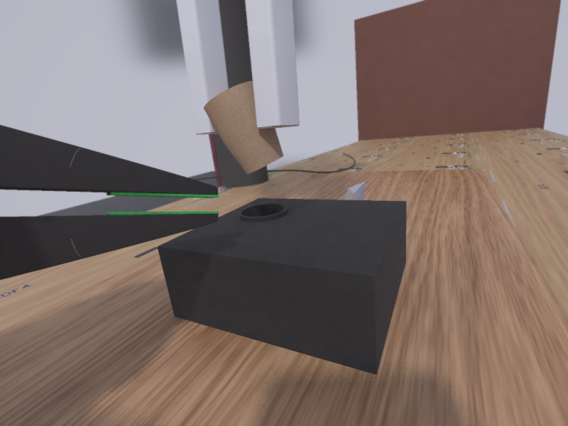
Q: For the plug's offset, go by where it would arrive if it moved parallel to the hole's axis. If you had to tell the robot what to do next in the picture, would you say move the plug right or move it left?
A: I'd say move it left.
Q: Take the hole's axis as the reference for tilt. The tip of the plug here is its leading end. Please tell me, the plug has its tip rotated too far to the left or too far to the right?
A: Too far to the right.
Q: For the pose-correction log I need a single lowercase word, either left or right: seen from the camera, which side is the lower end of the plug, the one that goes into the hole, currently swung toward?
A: right
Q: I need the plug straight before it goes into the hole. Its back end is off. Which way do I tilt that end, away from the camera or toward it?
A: Toward the camera.
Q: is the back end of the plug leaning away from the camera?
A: yes
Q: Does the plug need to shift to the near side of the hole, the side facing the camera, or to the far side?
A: far
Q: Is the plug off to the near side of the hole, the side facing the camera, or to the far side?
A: near
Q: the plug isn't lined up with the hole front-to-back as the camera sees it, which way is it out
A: forward, toward the camera
